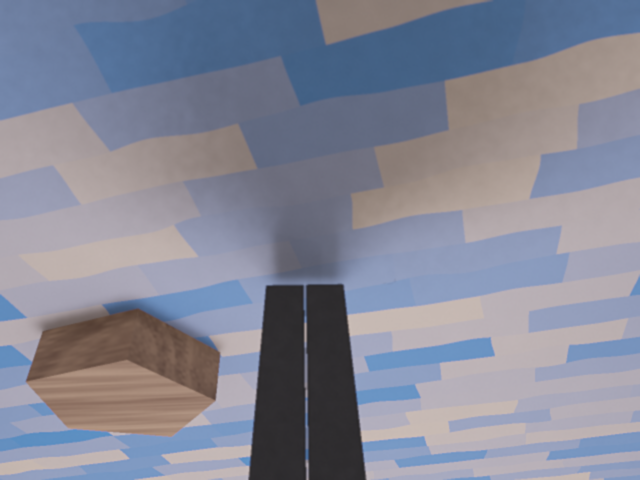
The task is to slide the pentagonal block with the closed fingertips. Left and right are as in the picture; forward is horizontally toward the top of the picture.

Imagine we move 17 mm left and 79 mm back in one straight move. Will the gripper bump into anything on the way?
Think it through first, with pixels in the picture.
Path of the gripper's tip: (305, 306) to (257, 445)
Height above the table: 10 mm to 10 mm
Nothing is in the way.
Answer: No.
